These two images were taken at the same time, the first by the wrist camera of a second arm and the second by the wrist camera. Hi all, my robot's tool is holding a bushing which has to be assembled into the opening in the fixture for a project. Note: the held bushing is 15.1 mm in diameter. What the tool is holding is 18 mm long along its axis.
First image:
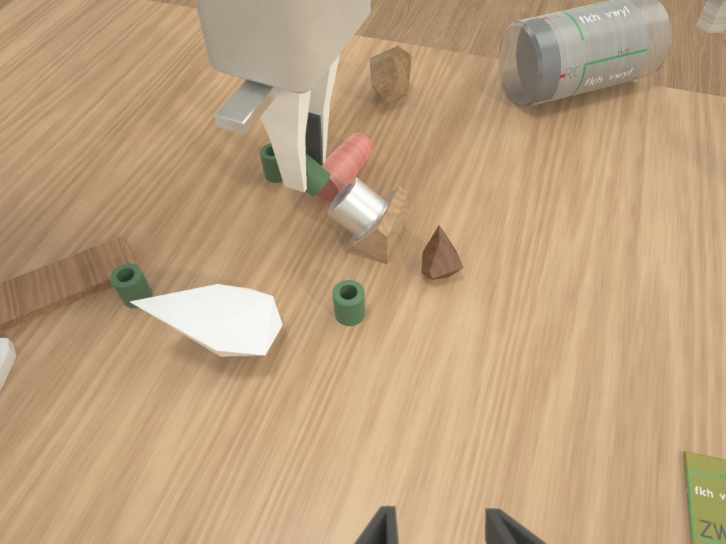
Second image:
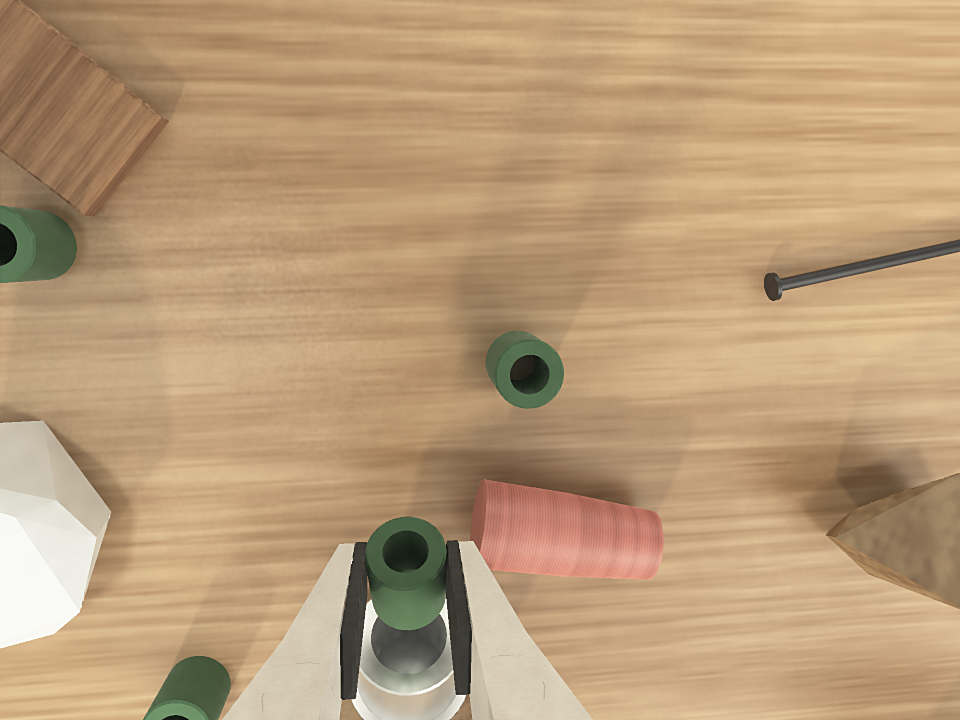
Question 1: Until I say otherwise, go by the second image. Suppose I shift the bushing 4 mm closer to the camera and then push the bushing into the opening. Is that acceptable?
Yes. It's already straight, so go ahead.
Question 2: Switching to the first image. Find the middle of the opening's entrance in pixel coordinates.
[341, 195]
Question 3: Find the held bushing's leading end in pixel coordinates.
[321, 185]
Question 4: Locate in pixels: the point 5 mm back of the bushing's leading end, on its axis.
[313, 178]
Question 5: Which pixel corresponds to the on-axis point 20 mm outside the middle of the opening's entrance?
[311, 170]
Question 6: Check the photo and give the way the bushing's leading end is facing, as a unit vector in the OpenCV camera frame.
[0.75, 0.57, 0.33]
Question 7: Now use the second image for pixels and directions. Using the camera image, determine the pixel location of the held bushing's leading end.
[409, 593]
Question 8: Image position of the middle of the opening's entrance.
[409, 635]
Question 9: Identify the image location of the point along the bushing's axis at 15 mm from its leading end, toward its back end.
[406, 558]
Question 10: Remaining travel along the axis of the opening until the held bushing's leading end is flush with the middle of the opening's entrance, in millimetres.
11 mm
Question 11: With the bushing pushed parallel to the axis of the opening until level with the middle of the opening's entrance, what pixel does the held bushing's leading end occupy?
[409, 617]
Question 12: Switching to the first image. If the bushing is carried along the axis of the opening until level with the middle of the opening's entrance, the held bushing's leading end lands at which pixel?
[337, 198]
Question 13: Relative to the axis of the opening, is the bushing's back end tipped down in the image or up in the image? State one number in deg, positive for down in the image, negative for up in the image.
0.3
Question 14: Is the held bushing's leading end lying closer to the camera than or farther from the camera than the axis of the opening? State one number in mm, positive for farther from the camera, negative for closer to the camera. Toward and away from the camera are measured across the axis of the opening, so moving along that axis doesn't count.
3
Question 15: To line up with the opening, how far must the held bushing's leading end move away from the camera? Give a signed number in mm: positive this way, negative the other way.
-3
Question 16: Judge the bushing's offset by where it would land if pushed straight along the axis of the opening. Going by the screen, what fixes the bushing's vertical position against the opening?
Bring it higher
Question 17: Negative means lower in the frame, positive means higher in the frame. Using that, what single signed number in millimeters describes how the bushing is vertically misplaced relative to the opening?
-2 mm
